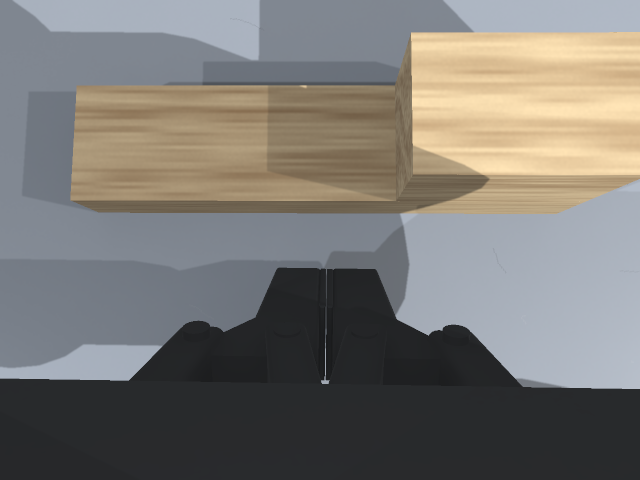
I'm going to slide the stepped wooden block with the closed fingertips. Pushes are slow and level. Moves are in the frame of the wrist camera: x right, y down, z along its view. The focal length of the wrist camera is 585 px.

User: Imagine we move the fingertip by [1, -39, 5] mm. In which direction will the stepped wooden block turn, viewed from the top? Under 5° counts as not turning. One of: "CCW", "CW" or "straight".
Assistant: CW
